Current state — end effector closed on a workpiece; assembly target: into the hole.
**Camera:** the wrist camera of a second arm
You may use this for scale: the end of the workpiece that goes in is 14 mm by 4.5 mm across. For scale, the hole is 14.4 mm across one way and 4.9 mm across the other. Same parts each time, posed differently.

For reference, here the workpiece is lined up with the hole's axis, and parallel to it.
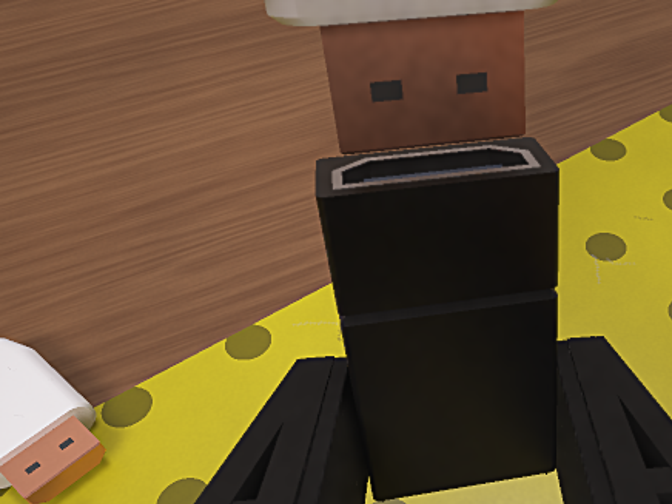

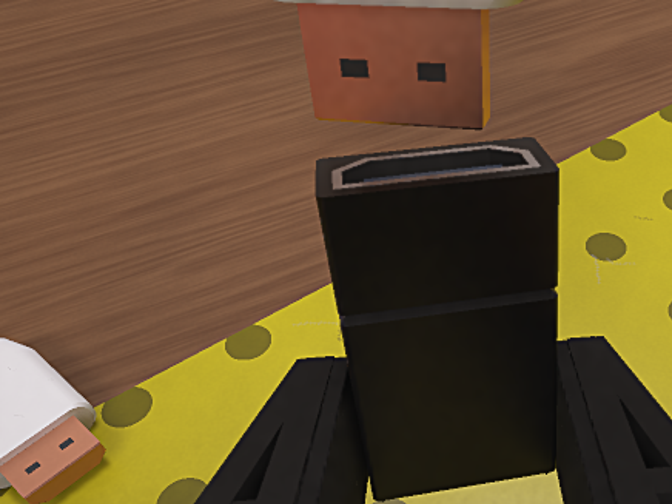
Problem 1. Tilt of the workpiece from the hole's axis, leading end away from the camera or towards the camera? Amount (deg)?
3° away

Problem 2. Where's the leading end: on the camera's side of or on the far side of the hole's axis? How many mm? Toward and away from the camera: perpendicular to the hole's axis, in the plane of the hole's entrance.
5 mm to the far side
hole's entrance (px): x=433, y=164

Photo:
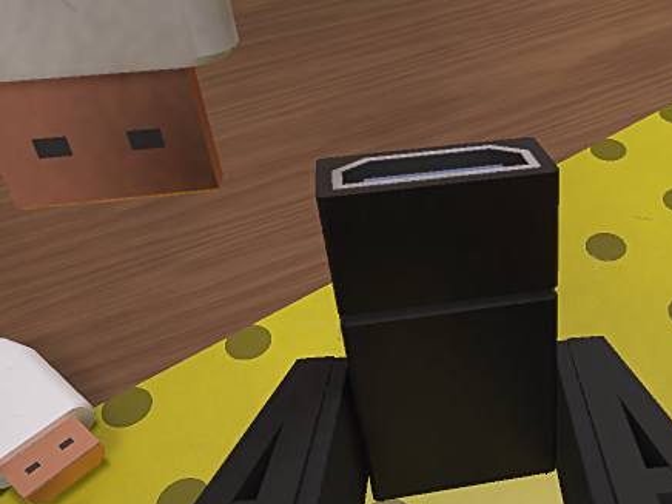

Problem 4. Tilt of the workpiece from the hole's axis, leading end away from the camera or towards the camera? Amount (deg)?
2° away
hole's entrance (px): x=433, y=164

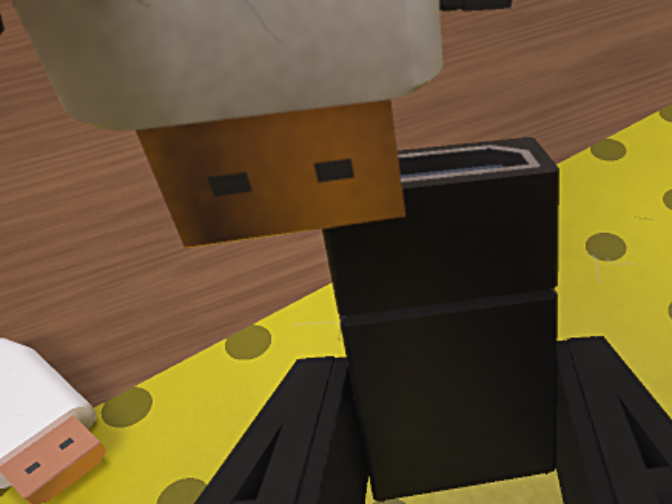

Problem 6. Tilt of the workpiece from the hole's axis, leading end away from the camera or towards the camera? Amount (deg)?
13° away

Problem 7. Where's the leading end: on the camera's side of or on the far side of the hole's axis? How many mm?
9 mm to the camera's side
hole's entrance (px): x=433, y=164

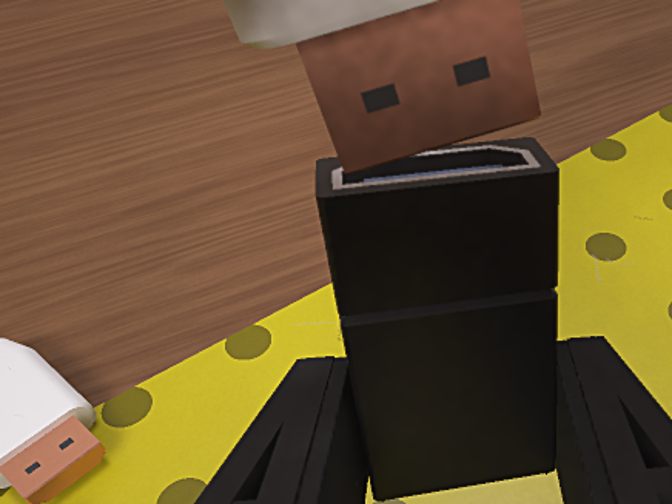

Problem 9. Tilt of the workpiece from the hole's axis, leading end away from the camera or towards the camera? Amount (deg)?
1° away

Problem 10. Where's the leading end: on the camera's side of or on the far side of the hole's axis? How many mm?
5 mm to the camera's side
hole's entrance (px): x=433, y=164

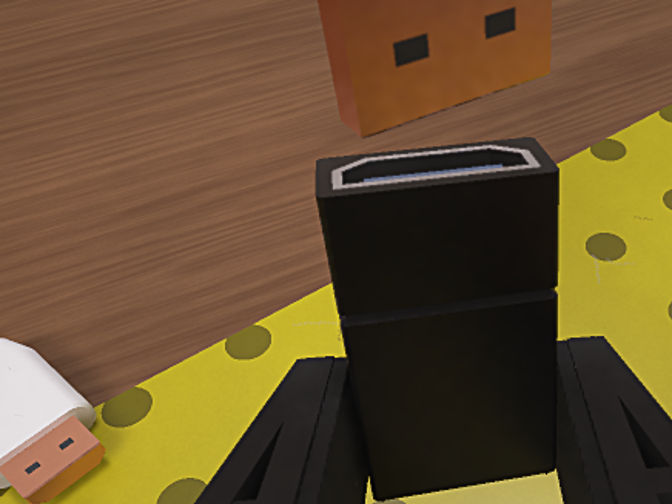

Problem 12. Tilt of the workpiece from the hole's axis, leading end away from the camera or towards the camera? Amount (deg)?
11° away

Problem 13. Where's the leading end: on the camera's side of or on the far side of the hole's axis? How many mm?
8 mm to the camera's side
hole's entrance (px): x=433, y=164

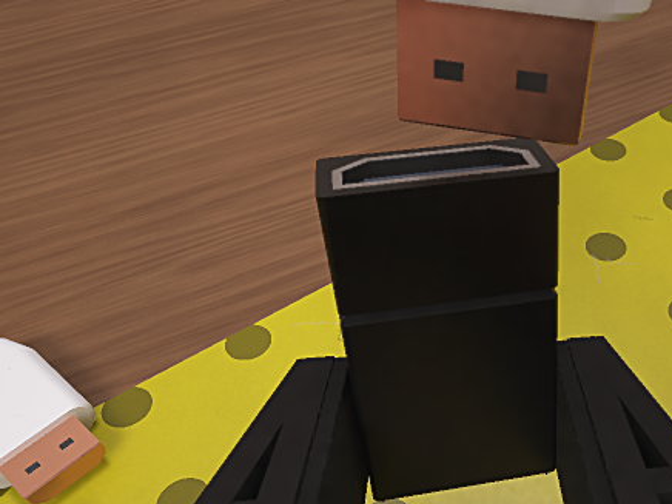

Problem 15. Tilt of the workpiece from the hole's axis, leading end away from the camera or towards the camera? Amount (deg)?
4° away

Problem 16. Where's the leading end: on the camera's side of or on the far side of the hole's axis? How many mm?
1 mm to the far side
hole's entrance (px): x=433, y=164

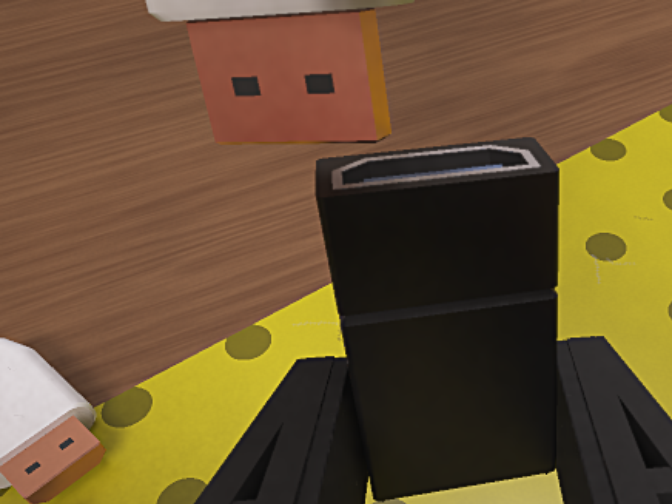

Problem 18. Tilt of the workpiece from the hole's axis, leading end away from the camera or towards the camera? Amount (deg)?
6° towards

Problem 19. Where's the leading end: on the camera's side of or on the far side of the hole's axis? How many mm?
3 mm to the far side
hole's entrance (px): x=433, y=164
